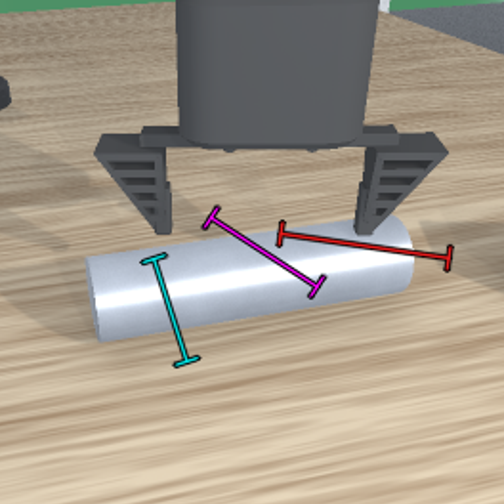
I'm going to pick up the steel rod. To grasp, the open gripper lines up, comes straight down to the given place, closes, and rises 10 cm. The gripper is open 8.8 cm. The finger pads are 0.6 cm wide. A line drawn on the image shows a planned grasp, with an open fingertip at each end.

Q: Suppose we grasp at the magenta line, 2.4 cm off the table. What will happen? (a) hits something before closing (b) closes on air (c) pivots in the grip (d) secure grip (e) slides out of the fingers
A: e
